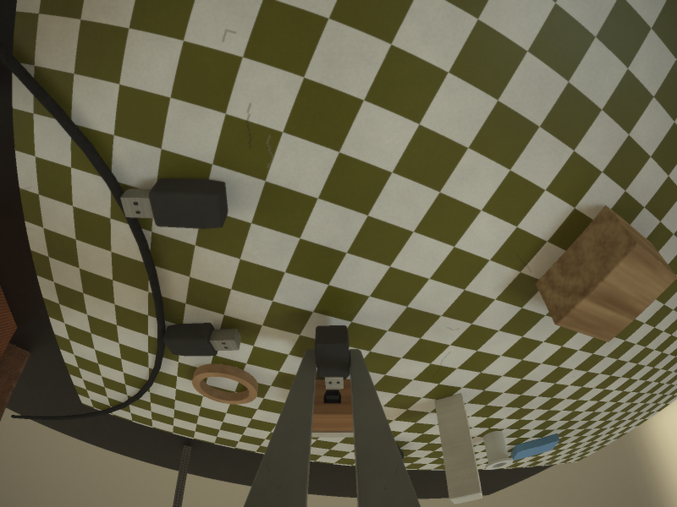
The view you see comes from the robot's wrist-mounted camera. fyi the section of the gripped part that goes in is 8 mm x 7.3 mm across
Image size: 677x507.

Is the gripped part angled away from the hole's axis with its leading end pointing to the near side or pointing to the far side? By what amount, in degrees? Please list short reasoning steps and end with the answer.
Leading end at [334, 382]
30 mm back along its center line: [331, 342]
If it were straight, that would be at [334, 346]
The difference has a component of 3.7 px to the far side
At about 2.01 px/mm, that's 3.7 / 2.01 = 1.8 mm
Its tail end leans asin(1.8 / 30) = 3° that way, so its leading end points to the near side
Final answer: near side, 3 deg

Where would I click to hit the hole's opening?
[332, 396]

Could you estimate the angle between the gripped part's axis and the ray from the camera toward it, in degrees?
33 deg

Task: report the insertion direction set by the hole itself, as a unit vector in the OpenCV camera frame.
[0.00, 0.76, 0.65]

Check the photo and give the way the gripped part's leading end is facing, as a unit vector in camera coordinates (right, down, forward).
[0.03, 0.80, 0.61]

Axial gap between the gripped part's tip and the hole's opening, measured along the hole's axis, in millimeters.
16.7 mm

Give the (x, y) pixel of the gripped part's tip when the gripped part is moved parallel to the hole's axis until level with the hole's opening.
[334, 398]
